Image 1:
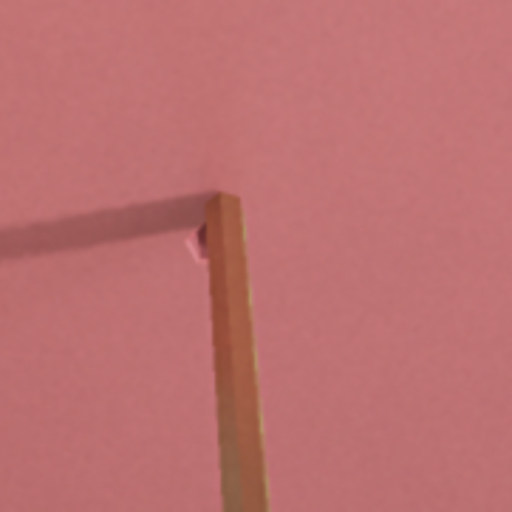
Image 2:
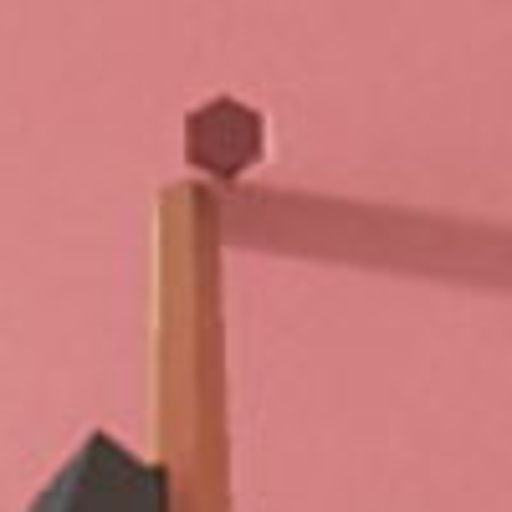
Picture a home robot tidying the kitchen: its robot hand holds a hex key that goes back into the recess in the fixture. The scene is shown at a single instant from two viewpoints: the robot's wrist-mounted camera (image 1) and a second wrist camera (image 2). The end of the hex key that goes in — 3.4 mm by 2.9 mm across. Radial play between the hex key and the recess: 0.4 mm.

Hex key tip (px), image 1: (224, 207)
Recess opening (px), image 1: (215, 244)
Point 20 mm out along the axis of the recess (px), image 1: (229, 417)
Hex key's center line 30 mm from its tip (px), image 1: (241, 442)
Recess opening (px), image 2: (228, 139)
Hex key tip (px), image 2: (186, 208)
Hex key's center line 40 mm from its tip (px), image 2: (189, 473)
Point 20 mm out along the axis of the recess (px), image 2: (246, 201)
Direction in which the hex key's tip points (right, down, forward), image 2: [0.12, -0.29, 0.95]
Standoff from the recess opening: 0.3 mm
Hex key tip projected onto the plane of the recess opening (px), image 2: (185, 207)
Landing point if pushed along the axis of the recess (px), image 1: (224, 205)
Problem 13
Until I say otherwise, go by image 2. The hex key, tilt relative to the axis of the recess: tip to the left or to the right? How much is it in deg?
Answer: Right, 1 degree
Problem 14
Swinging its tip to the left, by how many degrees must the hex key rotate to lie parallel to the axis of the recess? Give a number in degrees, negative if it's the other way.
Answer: +1
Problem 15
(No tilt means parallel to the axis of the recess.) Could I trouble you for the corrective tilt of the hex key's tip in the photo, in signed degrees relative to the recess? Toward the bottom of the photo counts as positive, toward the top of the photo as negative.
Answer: +6°
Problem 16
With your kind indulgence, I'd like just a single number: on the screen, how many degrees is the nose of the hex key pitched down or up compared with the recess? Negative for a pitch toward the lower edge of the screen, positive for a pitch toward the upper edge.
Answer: +6°
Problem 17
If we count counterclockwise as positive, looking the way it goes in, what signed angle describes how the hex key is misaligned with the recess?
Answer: -11°
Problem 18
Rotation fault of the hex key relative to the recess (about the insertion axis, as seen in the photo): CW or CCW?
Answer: CW
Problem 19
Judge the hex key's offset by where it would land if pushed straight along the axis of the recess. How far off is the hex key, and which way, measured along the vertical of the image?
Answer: 3.4 mm toward the bottom
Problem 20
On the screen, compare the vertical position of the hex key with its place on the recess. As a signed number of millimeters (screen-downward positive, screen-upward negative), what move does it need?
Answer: -3.4 mm
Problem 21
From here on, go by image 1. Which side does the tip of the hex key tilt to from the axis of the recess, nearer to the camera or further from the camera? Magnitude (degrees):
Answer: Further, 6 degrees
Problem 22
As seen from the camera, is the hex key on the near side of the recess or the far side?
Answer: near
